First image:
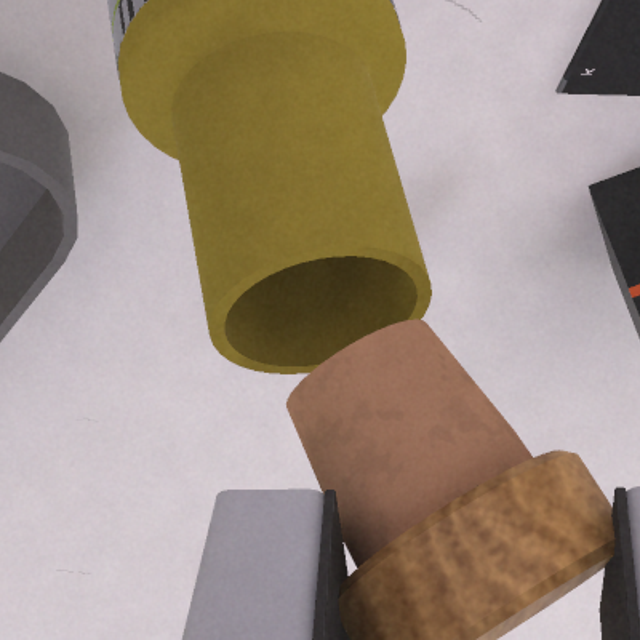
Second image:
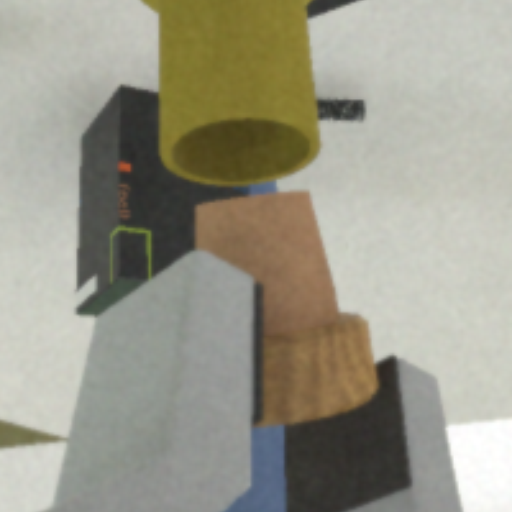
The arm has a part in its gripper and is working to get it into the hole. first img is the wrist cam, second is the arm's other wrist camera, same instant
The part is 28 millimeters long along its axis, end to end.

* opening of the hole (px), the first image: [322, 314]
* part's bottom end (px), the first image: [357, 366]
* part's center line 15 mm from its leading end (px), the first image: [438, 499]
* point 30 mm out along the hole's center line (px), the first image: [389, 603]
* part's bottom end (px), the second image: [252, 198]
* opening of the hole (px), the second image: [240, 152]
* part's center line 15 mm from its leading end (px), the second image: [267, 308]
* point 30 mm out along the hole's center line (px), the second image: [254, 369]
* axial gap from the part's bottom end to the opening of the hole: 0.63 cm
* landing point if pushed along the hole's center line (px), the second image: [249, 157]
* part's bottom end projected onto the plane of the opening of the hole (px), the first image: [344, 312]
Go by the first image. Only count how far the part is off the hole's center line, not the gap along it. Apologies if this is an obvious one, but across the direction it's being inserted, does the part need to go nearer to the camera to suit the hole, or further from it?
nearer
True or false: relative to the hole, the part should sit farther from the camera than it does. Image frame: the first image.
False
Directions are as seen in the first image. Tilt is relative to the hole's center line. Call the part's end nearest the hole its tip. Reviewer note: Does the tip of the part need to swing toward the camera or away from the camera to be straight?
The tip needs to swing 13° away from the camera.
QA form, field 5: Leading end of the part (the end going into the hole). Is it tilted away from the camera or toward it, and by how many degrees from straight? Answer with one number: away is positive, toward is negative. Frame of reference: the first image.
-13°
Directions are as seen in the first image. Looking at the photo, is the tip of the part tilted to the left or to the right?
To the left.
